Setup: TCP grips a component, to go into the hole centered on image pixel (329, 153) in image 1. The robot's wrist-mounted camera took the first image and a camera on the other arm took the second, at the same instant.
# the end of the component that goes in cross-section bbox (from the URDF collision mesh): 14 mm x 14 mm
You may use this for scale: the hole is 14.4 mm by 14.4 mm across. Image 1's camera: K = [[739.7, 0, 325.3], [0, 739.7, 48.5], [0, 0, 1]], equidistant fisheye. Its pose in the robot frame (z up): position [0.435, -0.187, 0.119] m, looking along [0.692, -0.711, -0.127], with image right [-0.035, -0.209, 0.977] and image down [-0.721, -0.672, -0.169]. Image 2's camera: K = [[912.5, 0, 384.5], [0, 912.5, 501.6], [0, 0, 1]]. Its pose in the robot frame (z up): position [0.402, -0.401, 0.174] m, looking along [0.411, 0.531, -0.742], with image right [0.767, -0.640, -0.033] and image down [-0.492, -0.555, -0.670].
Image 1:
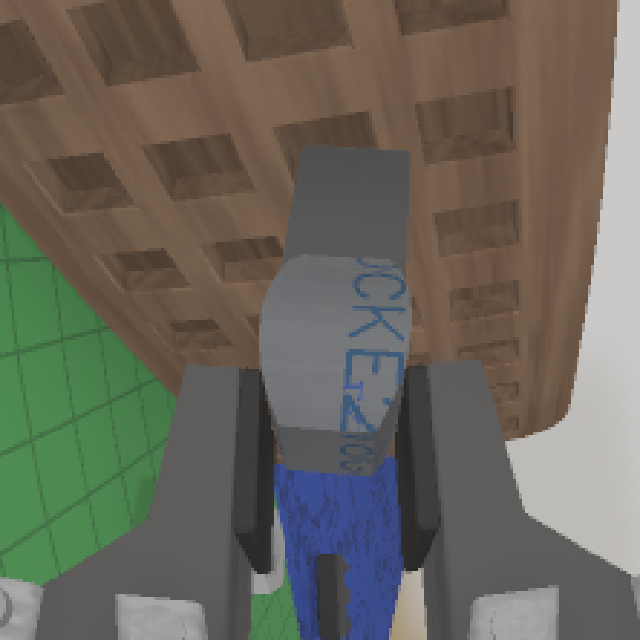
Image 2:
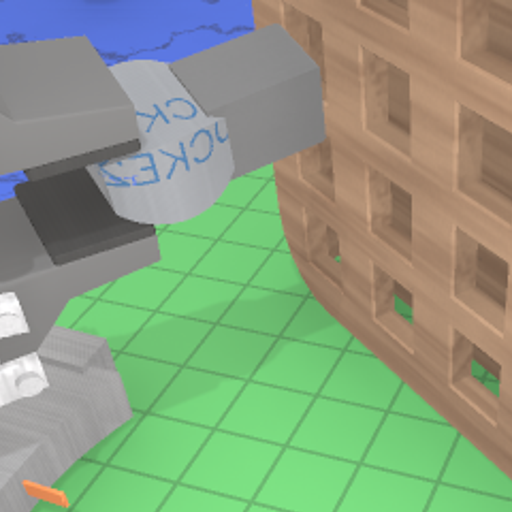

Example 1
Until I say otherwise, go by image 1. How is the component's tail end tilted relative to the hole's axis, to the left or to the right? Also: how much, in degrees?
Left, 6 deg

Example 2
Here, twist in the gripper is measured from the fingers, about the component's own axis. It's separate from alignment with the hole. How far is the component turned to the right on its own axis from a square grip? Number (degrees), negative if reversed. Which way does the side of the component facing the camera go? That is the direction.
0

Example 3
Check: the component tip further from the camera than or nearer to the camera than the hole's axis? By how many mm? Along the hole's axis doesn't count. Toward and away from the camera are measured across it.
Nearer, 7.5 mm

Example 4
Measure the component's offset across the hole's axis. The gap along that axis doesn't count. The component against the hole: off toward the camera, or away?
toward the camera

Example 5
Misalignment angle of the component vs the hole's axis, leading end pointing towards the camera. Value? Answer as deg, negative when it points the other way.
-3

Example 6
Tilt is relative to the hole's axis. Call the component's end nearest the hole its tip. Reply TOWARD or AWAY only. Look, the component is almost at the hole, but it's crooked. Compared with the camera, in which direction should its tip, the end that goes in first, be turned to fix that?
TOWARD

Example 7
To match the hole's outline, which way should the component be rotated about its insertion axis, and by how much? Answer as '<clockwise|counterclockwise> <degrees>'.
counterclockwise 11

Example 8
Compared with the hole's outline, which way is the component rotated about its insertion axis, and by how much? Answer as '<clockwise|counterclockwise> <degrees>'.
clockwise 11
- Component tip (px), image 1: [355, 181]
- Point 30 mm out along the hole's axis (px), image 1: [333, 327]
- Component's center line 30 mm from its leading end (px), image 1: [335, 382]
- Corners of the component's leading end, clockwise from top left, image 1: [305, 144], [407, 150], [401, 215], [308, 209]
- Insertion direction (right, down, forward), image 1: [-0.01, -0.65, 0.76]
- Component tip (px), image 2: [303, 81]
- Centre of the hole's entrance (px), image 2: [384, 104]
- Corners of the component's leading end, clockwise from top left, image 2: [280, 24], [319, 67], [326, 136], [289, 94]
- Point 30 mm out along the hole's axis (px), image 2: [232, 156]
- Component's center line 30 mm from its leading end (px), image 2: [141, 147]
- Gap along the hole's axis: 11.9 mm
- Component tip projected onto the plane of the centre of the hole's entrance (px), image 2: [362, 63]
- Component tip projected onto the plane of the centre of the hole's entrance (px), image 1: [352, 118]
